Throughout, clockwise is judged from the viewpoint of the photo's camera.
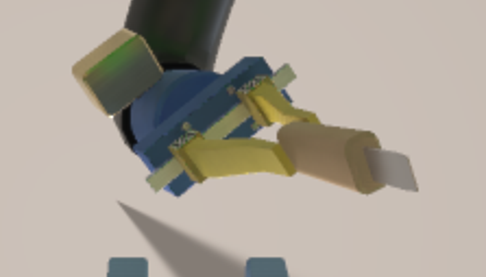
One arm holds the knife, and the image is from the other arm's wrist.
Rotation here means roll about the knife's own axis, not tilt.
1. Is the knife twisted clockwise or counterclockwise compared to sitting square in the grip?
Clockwise
